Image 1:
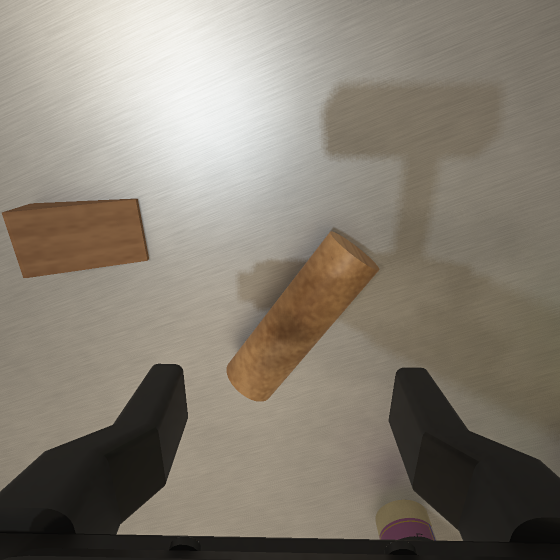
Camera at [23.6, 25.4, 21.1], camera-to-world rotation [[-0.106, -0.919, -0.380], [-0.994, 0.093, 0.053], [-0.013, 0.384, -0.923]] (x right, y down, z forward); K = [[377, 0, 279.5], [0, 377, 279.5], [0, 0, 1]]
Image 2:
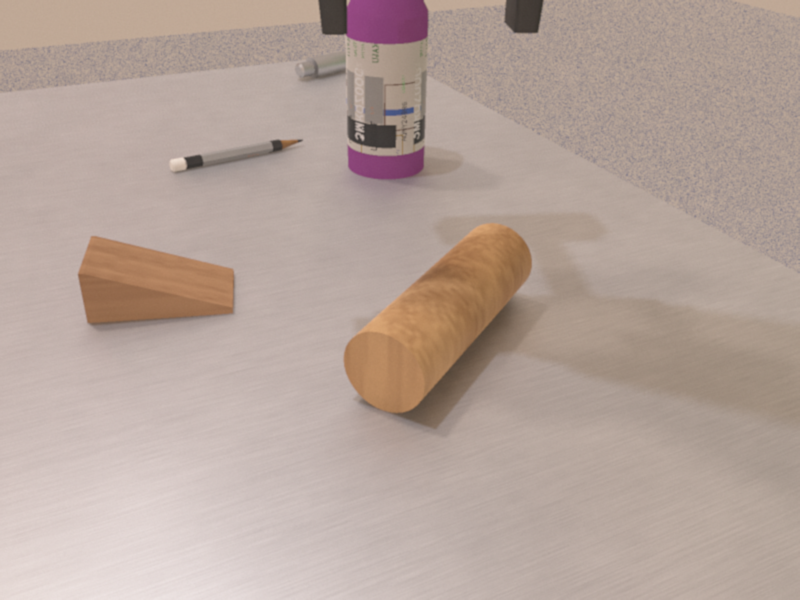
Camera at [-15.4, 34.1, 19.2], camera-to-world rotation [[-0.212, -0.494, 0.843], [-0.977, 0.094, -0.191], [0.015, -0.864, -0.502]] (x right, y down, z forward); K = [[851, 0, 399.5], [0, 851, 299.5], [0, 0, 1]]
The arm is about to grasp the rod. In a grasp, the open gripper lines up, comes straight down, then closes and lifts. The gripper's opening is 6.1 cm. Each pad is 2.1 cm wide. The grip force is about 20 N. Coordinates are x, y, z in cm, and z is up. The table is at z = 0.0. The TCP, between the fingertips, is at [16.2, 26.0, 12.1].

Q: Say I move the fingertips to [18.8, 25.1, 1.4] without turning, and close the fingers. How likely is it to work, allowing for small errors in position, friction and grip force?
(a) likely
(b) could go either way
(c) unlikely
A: c

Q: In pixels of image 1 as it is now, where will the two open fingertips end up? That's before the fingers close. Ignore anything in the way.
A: [242, 218] and [358, 220]

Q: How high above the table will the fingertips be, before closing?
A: 1.4 cm

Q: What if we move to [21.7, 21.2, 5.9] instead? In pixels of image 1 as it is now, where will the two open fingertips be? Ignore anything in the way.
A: [319, 163] and [478, 165]

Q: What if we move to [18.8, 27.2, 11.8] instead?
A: [129, 314] and [348, 317]
